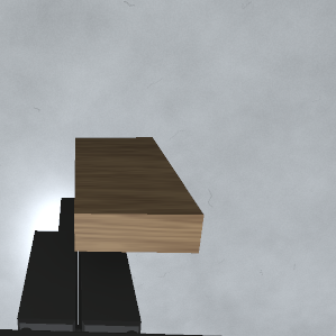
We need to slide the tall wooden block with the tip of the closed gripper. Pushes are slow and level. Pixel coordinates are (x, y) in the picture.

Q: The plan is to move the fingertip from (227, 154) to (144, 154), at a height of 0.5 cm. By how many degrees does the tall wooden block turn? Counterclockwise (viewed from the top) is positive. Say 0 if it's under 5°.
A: 0
